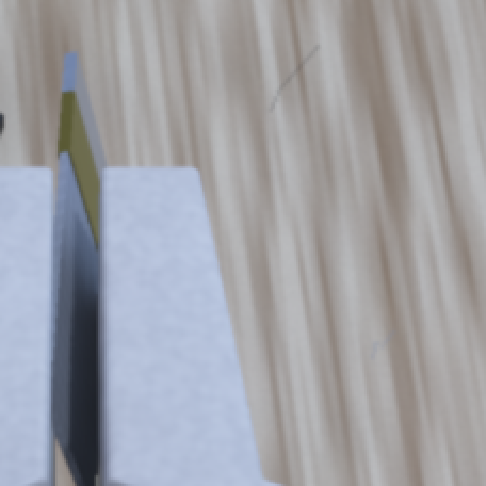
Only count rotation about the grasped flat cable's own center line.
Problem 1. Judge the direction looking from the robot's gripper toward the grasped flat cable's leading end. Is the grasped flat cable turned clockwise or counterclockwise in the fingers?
Counterclockwise
